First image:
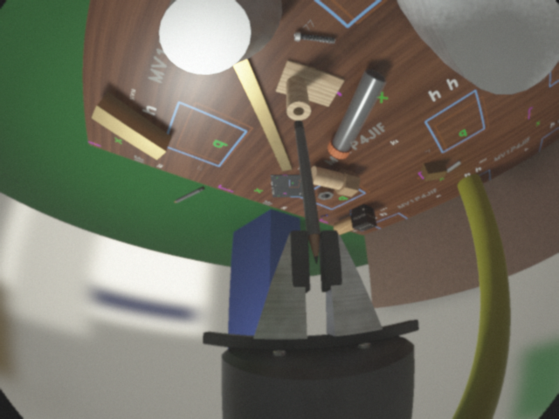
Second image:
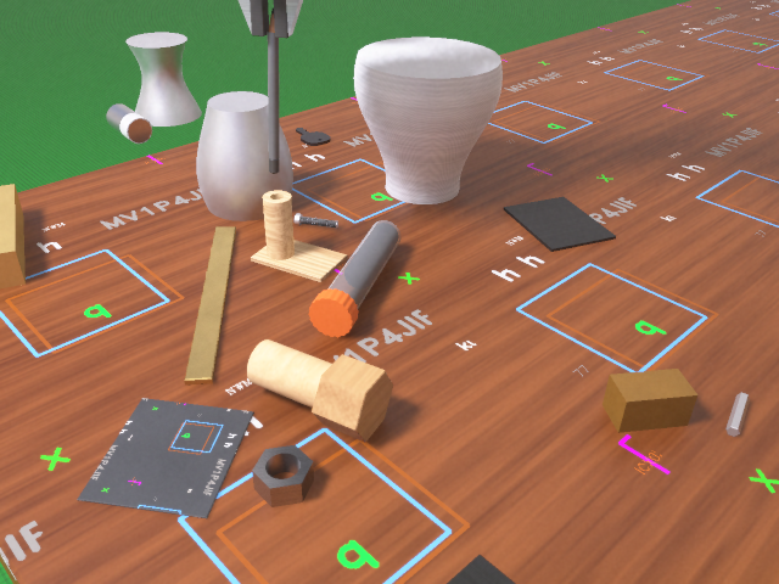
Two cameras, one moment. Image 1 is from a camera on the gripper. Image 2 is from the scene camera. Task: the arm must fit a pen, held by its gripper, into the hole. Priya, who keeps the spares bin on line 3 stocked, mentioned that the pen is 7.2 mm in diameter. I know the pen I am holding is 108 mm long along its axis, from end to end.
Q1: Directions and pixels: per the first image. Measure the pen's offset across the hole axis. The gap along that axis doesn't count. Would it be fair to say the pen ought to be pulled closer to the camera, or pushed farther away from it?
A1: pushed
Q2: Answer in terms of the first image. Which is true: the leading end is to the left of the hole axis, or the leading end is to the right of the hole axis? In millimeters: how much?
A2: left, 1.1 mm
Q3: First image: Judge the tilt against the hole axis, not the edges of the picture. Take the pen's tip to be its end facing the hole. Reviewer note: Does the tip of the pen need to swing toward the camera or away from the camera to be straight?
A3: The tip needs to swing 5° toward the camera.
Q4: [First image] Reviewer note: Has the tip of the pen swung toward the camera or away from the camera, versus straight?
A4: The tip has swung 5° away from the camera.
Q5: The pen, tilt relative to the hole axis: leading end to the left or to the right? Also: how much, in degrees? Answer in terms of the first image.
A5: left, 2°
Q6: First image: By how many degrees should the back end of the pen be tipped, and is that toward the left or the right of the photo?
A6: 2°, toward the left.
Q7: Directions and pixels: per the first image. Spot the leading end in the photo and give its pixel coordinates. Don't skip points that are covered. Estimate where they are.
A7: x=298, y=123
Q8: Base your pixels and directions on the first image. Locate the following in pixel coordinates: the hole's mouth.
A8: x=298, y=111
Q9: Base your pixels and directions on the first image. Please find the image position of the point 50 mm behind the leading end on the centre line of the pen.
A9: x=305, y=170
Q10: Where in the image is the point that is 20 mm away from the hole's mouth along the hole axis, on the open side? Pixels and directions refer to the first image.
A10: x=300, y=126
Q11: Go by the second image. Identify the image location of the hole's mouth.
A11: x=276, y=196
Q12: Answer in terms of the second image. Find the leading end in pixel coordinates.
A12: x=274, y=172
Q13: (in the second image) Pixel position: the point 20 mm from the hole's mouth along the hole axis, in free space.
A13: x=275, y=170
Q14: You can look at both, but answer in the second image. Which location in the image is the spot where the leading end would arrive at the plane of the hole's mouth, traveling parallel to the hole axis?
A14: x=275, y=195
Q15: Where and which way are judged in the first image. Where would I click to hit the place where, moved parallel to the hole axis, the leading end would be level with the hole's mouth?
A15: x=297, y=109
